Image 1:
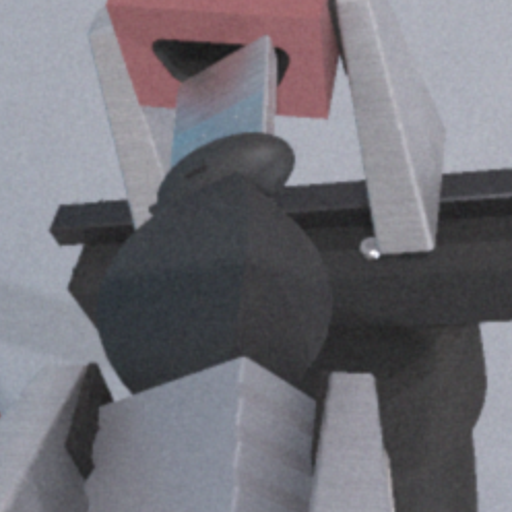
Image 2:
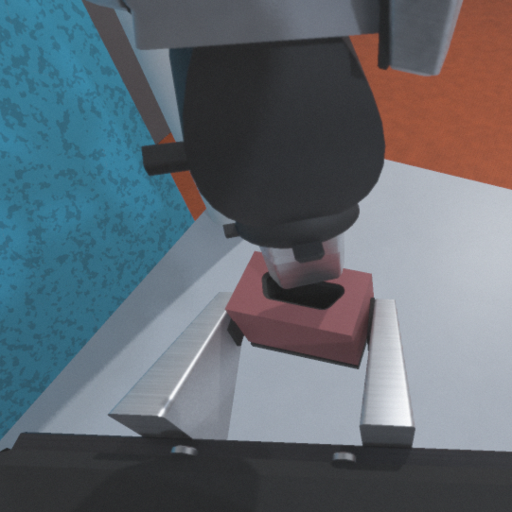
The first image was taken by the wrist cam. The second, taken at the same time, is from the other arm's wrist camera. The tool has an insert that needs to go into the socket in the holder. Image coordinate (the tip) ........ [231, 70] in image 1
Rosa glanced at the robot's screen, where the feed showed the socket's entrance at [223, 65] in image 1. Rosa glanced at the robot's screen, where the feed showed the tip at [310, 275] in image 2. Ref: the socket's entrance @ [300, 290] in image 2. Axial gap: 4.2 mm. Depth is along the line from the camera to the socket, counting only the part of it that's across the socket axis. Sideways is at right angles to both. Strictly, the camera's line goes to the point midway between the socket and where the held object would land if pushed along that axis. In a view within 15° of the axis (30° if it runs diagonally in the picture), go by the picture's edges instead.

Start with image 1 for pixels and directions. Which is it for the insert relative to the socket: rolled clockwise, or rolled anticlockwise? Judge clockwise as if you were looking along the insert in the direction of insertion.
Anticlockwise
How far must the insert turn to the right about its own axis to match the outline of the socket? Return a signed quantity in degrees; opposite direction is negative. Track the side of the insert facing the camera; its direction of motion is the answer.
31
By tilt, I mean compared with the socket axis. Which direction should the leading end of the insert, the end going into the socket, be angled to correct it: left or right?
right
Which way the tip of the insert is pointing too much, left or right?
It points too much to the left.
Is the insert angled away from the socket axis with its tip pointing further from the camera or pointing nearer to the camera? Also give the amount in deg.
0°
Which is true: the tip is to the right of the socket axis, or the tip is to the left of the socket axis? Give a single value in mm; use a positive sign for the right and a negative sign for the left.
2
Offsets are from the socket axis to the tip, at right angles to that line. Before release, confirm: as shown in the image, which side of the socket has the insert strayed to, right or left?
Right
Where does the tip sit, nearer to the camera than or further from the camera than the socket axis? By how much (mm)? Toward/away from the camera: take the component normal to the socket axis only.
4 mm nearer
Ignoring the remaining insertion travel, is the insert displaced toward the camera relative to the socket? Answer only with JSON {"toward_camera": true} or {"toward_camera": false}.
{"toward_camera": true}
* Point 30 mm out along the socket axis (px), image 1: [188, 199]
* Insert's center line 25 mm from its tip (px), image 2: [298, 211]
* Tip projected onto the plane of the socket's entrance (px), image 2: [313, 284]
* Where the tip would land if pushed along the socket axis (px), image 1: [236, 52]
